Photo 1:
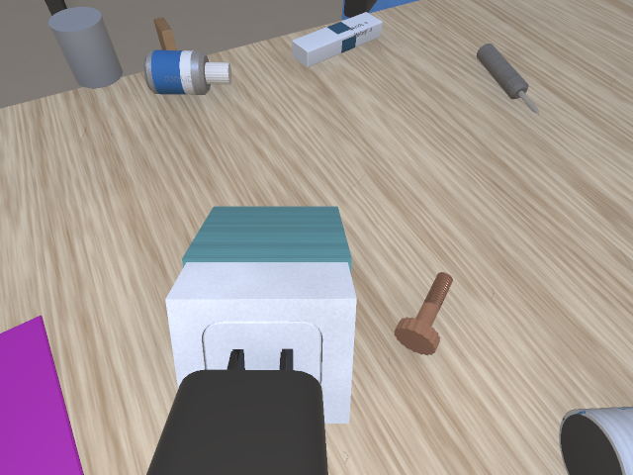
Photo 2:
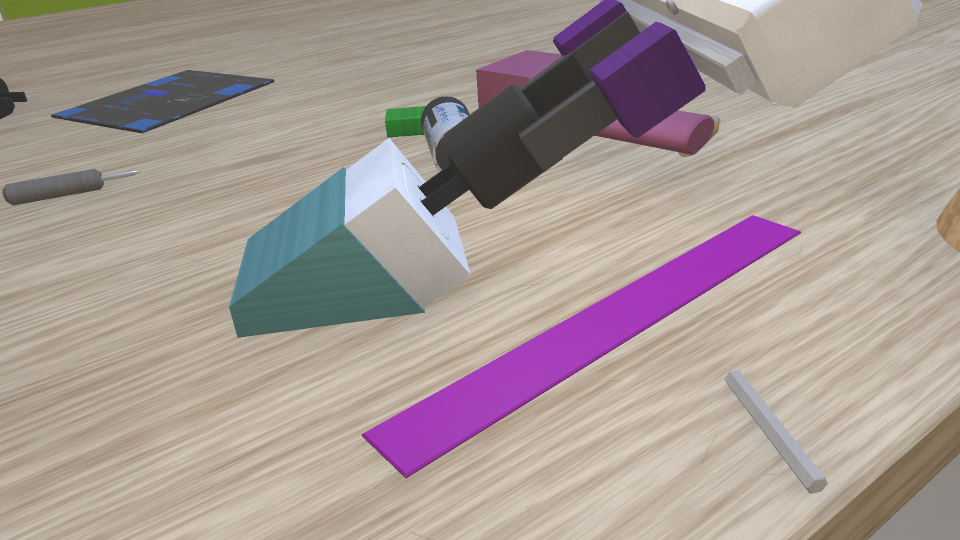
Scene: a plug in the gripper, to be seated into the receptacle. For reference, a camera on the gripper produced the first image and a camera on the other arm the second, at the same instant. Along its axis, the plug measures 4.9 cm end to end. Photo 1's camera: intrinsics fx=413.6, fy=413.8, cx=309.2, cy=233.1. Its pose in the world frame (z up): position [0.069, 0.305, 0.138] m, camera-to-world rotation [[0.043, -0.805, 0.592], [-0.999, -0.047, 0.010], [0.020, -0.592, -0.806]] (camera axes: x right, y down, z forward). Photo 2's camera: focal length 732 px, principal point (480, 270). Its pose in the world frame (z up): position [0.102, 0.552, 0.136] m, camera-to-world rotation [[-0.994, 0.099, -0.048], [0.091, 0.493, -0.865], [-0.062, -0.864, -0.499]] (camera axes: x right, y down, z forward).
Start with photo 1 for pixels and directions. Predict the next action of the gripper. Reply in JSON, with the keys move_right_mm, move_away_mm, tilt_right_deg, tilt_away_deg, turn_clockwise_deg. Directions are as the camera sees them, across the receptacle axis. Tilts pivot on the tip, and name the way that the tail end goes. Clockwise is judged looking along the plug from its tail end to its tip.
{"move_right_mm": 1.1, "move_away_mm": 0.1, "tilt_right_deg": 0, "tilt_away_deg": 0, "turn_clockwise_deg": -1}
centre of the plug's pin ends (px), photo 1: (259, 360)
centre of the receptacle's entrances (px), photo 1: (263, 361)
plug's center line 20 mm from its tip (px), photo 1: (250, 421)
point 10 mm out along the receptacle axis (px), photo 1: (259, 388)
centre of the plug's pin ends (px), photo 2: (425, 201)
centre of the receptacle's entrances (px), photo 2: (425, 200)
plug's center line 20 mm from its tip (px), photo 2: (472, 167)
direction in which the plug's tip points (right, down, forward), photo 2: [-0.81, 0.56, 0.18]
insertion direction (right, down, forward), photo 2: [-0.81, 0.56, 0.18]
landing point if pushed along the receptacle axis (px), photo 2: (425, 201)
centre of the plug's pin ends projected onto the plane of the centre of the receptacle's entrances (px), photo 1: (259, 360)
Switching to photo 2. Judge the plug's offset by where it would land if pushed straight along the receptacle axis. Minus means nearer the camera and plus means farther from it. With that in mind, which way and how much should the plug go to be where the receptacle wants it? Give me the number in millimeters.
+1.1 mm
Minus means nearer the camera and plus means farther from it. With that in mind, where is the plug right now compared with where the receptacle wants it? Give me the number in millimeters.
-1.1 mm
